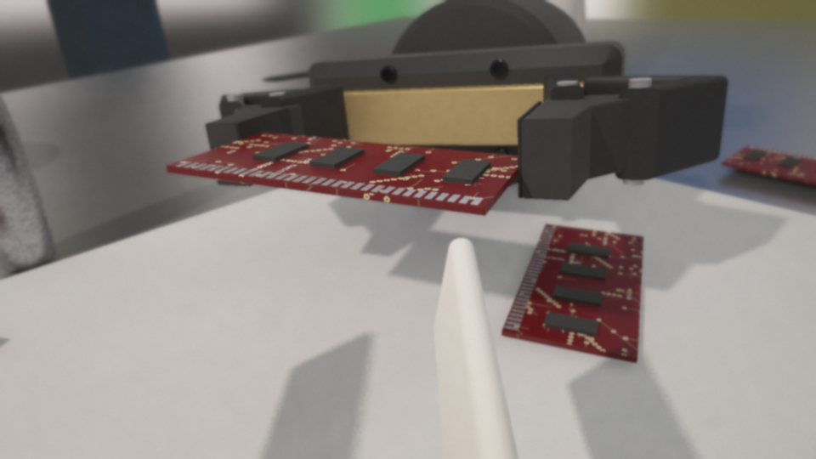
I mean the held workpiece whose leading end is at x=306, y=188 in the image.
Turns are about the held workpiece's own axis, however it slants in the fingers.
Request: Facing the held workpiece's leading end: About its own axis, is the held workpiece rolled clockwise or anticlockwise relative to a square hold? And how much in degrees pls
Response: 5° clockwise

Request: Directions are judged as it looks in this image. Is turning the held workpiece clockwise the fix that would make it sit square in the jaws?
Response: No

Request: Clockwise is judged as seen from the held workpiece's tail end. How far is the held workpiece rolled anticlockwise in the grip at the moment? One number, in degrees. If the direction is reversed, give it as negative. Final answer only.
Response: 5

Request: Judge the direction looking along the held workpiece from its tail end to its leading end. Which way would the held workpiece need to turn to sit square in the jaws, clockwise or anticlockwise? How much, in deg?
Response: 5° clockwise
